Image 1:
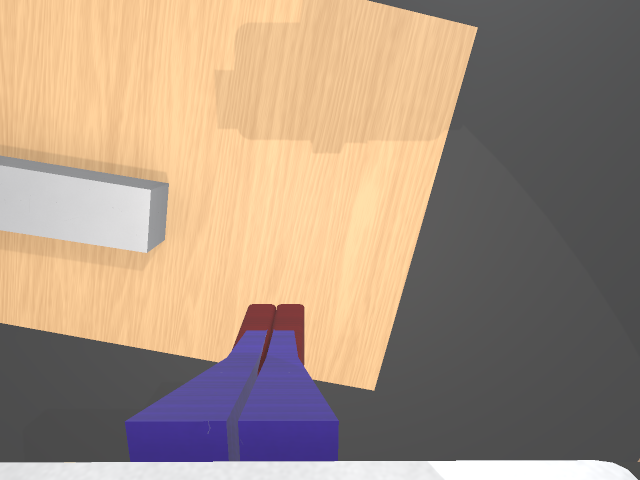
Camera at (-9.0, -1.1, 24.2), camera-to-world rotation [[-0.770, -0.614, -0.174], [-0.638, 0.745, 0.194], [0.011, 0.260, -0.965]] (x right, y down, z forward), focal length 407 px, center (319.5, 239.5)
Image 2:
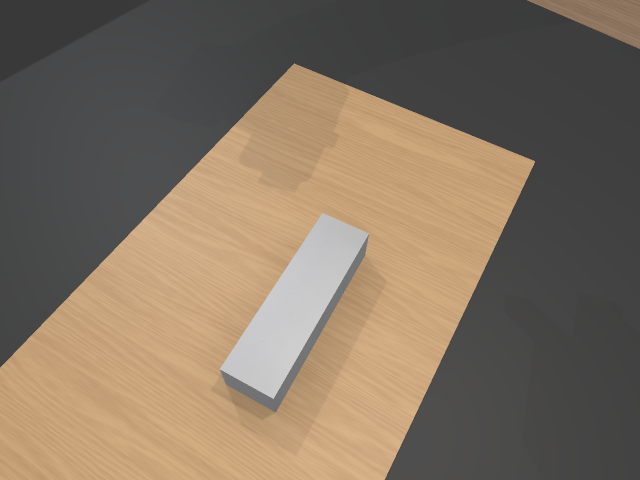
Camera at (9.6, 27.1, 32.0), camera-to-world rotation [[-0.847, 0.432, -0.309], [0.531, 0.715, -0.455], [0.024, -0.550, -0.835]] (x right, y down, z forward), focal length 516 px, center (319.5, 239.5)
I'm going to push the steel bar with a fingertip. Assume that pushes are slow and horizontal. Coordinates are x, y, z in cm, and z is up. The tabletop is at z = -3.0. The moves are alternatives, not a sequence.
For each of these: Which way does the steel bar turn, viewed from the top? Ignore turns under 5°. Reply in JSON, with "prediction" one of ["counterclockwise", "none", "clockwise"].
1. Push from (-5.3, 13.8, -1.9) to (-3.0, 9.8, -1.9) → {"prediction": "counterclockwise"}
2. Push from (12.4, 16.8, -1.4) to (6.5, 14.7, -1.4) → {"prediction": "none"}
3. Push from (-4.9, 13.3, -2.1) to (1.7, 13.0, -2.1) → {"prediction": "counterclockwise"}
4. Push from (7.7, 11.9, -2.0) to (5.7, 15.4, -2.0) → {"prediction": "counterclockwise"}
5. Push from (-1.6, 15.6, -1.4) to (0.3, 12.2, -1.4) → {"prediction": "counterclockwise"}
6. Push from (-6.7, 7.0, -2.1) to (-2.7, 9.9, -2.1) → {"prediction": "none"}
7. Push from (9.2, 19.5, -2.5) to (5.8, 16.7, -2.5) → {"prediction": "none"}
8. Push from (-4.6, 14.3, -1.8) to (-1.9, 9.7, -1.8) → {"prediction": "counterclockwise"}
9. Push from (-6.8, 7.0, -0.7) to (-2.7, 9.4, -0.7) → {"prediction": "none"}
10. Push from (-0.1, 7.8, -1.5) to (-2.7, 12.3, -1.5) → {"prediction": "clockwise"}
